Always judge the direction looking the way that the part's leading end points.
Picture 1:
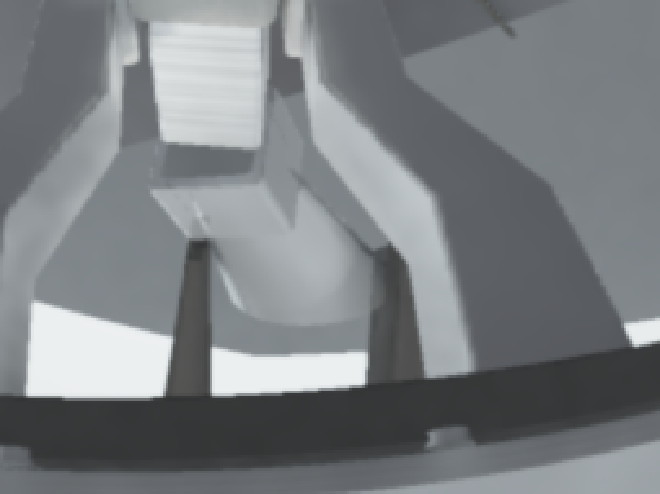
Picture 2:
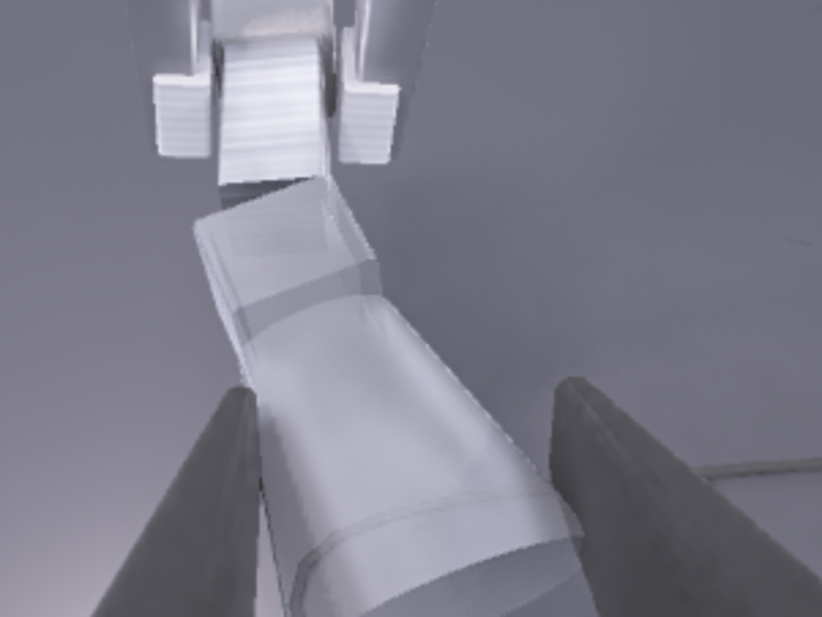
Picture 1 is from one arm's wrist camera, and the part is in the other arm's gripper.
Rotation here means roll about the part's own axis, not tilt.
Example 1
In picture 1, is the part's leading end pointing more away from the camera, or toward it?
toward

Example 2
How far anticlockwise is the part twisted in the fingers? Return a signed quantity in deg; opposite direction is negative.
6

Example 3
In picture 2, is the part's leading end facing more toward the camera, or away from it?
away

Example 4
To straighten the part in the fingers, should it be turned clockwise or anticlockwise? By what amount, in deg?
clockwise, 6°
